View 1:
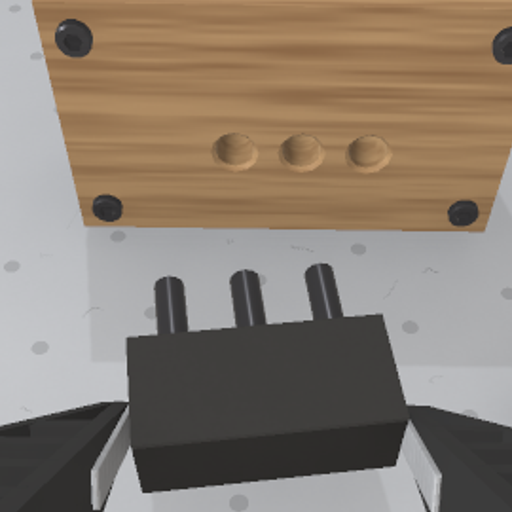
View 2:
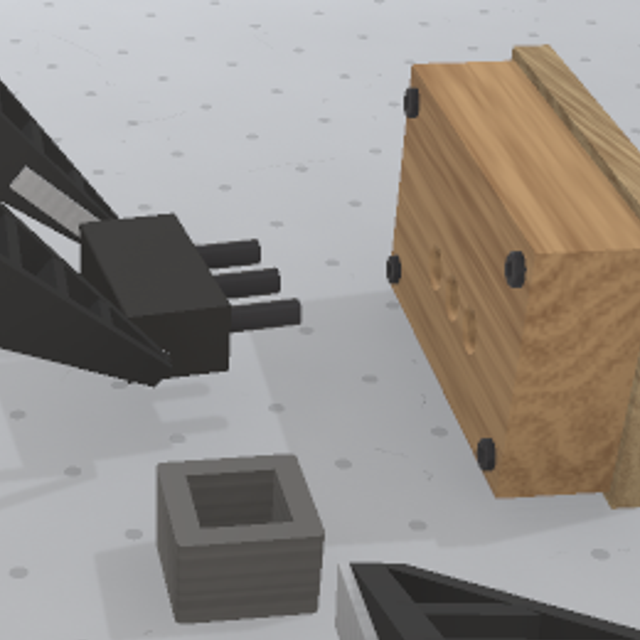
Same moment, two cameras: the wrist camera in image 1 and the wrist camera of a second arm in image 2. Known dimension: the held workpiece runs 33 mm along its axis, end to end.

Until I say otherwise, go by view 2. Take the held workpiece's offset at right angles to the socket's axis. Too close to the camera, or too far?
Too far.

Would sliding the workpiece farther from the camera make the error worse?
Yes

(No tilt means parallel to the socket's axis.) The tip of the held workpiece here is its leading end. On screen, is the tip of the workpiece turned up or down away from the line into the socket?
up

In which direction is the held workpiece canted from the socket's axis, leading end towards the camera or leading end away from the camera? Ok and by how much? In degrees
away, 7°

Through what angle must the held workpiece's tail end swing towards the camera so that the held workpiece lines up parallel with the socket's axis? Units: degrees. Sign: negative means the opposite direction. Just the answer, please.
-7
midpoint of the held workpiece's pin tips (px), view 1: [244, 279]
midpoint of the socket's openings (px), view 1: [301, 153]
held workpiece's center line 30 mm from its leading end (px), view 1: [268, 439]
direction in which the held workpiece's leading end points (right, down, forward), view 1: [-0.13, -0.84, 0.54]
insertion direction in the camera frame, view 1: [0.01, -0.84, 0.54]
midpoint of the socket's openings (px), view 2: [452, 298]
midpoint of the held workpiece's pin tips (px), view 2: [277, 280]
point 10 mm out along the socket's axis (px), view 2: [398, 300]
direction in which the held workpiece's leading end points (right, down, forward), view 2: [0.97, -0.15, 0.21]
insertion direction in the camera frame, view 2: [0.99, -0.07, 0.11]
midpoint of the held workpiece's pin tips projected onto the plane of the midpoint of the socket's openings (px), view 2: [438, 273]
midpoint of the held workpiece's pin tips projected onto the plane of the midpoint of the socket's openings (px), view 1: [248, 152]

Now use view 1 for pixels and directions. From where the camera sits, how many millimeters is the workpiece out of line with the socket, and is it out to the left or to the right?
10 mm, to the left

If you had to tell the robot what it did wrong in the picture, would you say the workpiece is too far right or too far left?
I'd say it's too far left.
